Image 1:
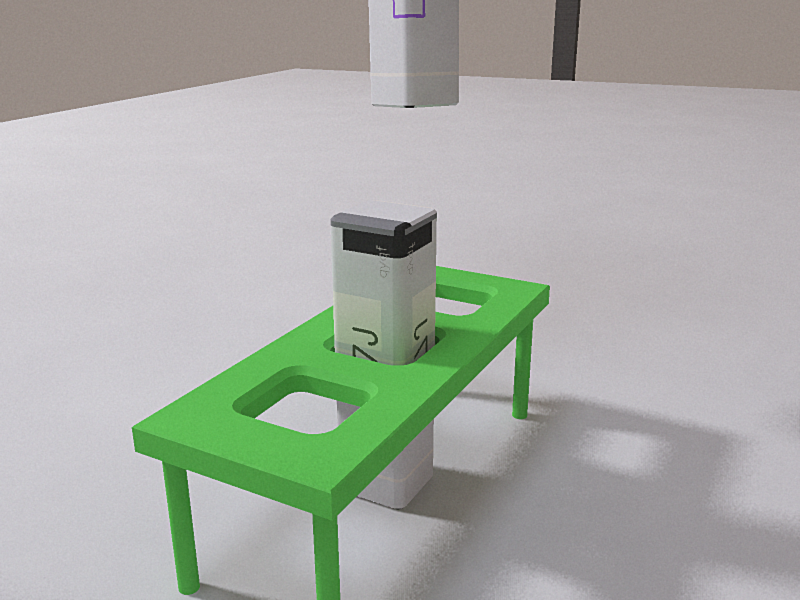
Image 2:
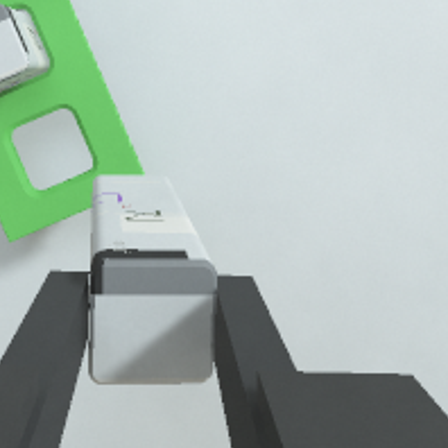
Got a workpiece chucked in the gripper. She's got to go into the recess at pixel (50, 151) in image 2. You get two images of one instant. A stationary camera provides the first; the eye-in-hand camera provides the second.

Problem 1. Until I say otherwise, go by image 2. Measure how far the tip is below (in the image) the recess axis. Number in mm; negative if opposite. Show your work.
Tip at (130, 213), recess at (50, 151)
Gap along the axis ≈ 52.2 mm
Pushed straight in, it lands at (135, 183)
Its miss has a component of 33.0 px down in the image
Scale that way ≈ 2.94 px/mm
Offset = 33.0 / 2.94 = 11.2 mm
Answer: 11.2
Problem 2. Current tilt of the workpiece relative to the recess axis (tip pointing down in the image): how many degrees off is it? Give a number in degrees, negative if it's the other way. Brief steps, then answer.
Tip at (130, 213)
50 mm back along its center line: (142, 269)
If it were straight, that would be at (123, 260)
The difference has a component of 9.9 px down in the image
At about 4.86 px/mm, that's 9.9 / 4.86 = 2.0 mm
Its tail end leans asin(2.0 / 50) = 2° that way, so its tip points up in the image
Answer: -2
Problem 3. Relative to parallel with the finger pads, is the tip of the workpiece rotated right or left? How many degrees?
left, 5 deg
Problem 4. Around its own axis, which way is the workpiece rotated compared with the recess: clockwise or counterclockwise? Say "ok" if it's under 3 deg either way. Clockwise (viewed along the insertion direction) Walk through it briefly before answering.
Across its tip, its midline runs from (94, 212) to (166, 213)
Matched to the recess, that would run from (97, 228) to (163, 198)
So it's rolled about 25° clockwise
Answer: clockwise
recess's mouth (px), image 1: (445, 294)
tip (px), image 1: (414, 105)
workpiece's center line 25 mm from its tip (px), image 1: (413, 21)
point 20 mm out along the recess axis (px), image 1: (446, 231)
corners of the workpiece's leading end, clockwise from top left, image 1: (371, 106), (420, 103), (458, 105), (408, 108)
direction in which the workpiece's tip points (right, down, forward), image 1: [0.02, 0.96, 0.29]
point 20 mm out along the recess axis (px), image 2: (41, 158)
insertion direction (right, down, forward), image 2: [-0.03, -0.03, 1.00]
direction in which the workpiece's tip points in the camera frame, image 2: [-0.10, -0.07, 0.99]
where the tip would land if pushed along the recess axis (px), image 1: (414, 263)
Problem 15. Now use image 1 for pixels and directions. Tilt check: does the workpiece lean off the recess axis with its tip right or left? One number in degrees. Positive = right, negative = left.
1
